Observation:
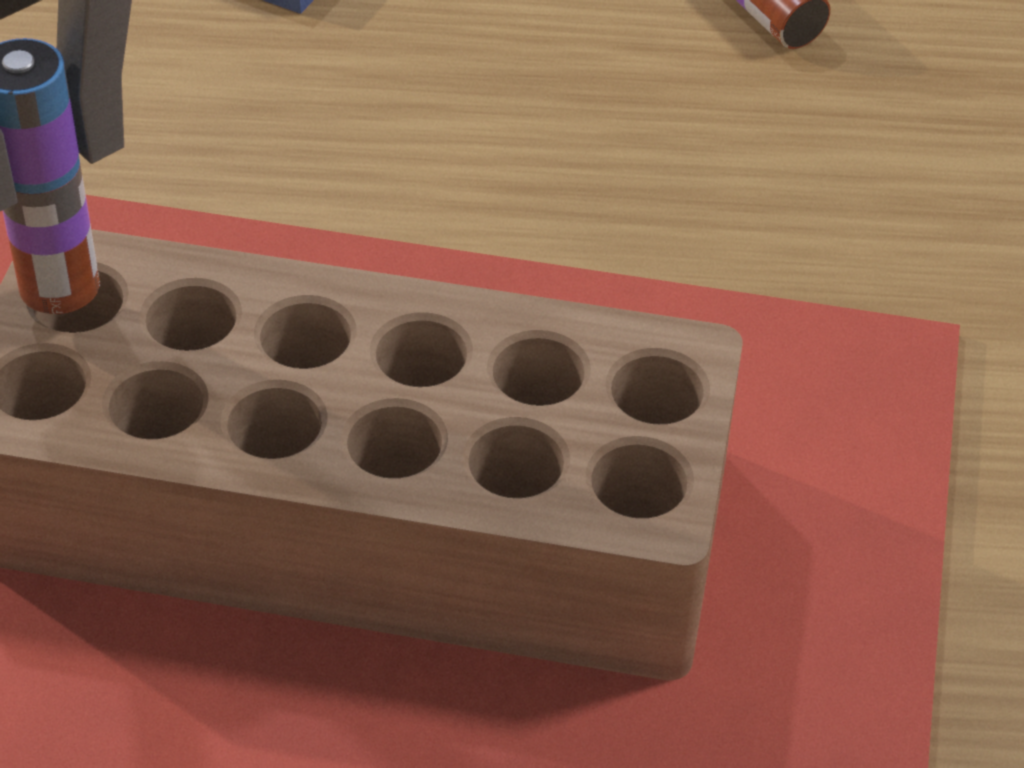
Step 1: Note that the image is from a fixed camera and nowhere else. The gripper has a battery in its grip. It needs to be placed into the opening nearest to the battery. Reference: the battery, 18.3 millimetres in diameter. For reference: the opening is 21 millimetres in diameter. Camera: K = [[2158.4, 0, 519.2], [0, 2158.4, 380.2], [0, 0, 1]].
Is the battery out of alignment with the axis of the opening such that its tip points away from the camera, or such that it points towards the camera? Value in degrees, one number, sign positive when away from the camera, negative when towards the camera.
0

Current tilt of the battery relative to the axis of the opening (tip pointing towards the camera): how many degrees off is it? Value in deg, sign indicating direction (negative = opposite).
0

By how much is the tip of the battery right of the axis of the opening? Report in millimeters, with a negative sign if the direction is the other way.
-3.5

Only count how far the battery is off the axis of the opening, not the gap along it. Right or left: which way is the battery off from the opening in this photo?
It's off to the left.

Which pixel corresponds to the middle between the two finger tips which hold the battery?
(42, 171)

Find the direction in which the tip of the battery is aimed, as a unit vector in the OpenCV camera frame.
[-0.03, 0.68, 0.73]

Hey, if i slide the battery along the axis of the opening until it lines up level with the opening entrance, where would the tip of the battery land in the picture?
(64, 309)

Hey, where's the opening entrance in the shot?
(77, 296)

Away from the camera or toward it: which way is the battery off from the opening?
toward

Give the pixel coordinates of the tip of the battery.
(59, 286)

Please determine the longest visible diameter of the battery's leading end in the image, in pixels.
81 px

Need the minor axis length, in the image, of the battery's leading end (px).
55 px

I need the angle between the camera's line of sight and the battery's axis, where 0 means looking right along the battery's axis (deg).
46 deg

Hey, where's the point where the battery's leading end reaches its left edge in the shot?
(19, 293)

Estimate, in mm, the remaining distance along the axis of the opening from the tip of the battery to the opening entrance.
7.5 mm

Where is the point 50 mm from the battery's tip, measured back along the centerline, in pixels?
(28, 119)

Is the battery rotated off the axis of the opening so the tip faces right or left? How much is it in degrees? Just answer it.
0 deg

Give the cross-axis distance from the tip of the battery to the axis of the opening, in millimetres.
5.0 mm
